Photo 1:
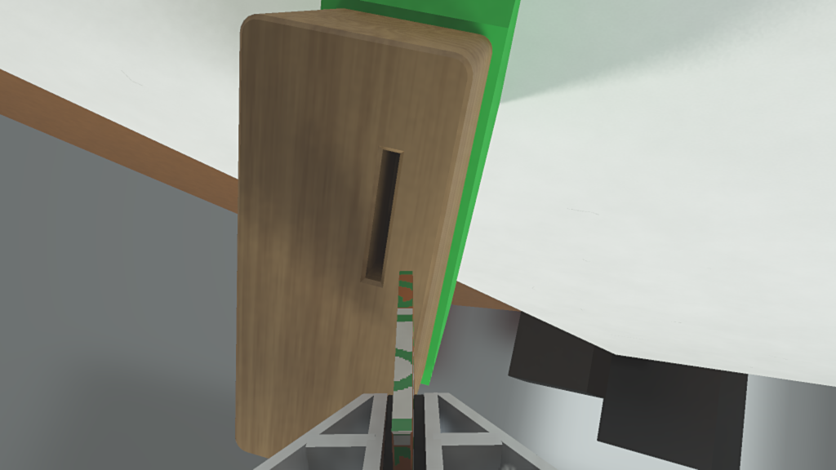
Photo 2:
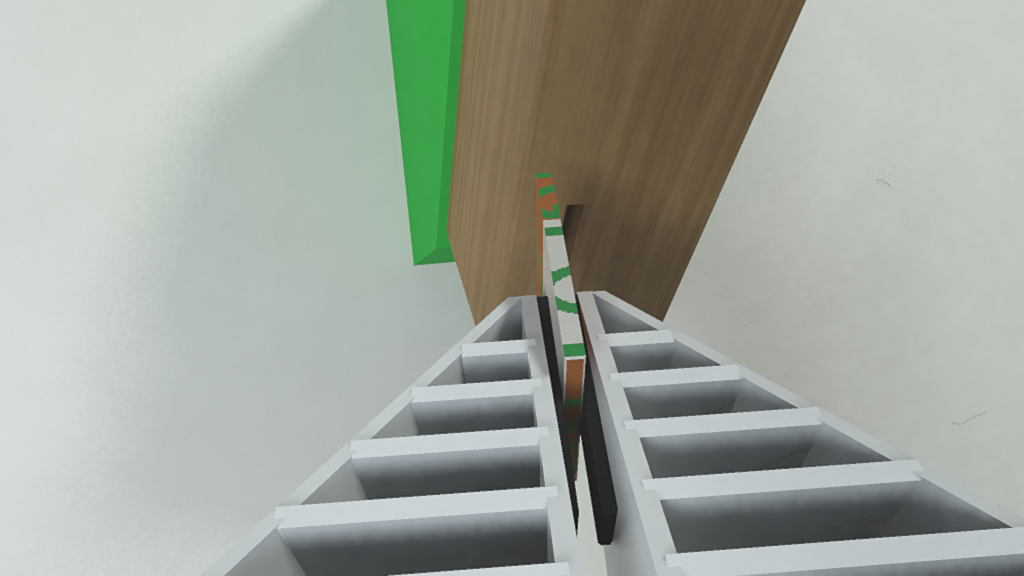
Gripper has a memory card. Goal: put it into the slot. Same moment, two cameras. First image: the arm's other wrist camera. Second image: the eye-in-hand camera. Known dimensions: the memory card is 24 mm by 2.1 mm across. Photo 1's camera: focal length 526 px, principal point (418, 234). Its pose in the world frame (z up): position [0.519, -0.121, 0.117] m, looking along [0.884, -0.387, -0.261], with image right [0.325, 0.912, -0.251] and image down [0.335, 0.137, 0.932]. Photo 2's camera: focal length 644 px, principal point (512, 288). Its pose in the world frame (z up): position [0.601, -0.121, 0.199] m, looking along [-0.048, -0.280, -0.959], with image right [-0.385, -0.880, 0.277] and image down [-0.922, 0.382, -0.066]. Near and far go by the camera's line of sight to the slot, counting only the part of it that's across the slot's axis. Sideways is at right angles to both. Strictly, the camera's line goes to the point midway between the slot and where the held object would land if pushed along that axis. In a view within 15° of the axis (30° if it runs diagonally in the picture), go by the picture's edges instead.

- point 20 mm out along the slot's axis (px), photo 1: (343, 275)
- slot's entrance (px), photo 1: (380, 220)
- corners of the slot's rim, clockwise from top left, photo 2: (568, 207), (586, 206), (557, 311), (542, 312)
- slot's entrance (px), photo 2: (562, 263)
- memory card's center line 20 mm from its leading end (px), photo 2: (559, 345)
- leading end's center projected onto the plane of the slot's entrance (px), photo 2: (525, 201)
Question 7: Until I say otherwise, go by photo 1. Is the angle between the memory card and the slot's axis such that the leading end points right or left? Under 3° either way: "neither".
left
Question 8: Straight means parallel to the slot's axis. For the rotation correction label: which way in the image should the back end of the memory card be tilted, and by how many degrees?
Left, 12°
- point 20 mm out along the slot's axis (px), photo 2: (603, 351)
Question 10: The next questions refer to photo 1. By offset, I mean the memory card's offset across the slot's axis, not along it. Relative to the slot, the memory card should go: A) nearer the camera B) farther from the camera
A
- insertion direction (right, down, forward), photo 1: [0.20, -0.41, 0.89]
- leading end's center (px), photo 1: (407, 332)
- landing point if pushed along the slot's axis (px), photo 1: (418, 302)
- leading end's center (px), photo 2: (543, 241)
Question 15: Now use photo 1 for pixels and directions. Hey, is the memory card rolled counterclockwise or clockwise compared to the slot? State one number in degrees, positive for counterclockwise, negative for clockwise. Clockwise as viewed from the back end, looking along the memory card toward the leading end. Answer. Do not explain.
+10
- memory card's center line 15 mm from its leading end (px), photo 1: (406, 398)
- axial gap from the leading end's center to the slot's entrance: 9.5 mm
